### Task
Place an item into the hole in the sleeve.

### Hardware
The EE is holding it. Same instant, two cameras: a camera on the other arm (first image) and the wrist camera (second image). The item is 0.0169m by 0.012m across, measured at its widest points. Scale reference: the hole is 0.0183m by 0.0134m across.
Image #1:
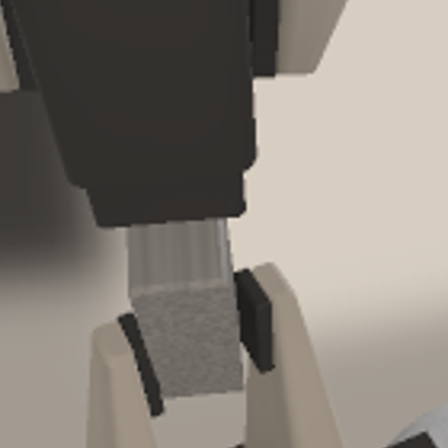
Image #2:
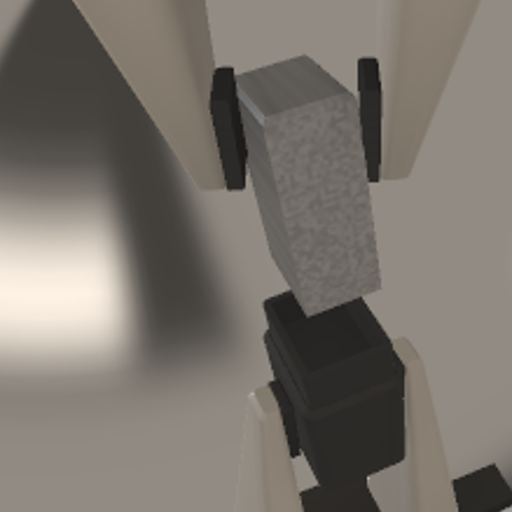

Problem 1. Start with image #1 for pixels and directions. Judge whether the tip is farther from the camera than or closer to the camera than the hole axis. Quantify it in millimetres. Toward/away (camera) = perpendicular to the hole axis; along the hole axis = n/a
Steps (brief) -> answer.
Image #1: tip at (174, 228), hole at (168, 148)
Image #2: tip at (324, 274), hole at (324, 322)
Let g be the gap along the axis, d the offset away from image #1's camera, and s the offset to the right in image #1
s ≈ -0.9 mm
In image #1 it looks 9.7 mm out along the axis: 0.66 g - 0.75 d = 9.7
In image #2 it looks 7.4 mm out along the axis: 0.69 g + 0.72 d - 0.11 s = 7.4
Solving: g = 12.6 mm, d = -1.9 mm
Answer: Closer, 1.9 mm
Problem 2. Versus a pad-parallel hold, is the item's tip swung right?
No
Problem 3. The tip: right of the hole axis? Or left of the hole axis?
Left
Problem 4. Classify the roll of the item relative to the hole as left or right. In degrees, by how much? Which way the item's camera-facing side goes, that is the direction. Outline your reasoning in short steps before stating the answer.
Across its tip, its midline runs from (131, 232) to (218, 223)
Matched to the hole, that would run from (131, 232) to (218, 224)
So it's rolled about 1° right
Answer: Right, 1°
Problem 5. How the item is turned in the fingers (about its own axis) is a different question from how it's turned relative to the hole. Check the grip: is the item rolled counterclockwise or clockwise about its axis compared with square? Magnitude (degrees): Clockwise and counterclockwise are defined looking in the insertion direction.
Counterclockwise, 21°
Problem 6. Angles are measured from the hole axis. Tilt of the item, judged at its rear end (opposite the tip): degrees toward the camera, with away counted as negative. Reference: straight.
-3°
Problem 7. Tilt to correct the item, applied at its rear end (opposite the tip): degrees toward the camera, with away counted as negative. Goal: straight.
3°
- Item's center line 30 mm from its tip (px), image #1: (199, 336)
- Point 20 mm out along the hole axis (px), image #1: (186, 249)
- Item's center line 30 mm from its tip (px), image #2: (290, 105)
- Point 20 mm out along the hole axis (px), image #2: (309, 233)
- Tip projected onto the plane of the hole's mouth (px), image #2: (333, 328)
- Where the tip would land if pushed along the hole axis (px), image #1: (162, 162)
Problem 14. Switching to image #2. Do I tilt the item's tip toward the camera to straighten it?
No.
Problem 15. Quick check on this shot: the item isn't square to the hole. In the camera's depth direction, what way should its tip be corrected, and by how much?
Away from the camera, 3°
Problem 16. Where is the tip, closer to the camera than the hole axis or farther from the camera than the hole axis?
Closer
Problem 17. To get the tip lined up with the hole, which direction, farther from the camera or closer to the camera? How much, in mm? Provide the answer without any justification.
Farther, 1.7 mm
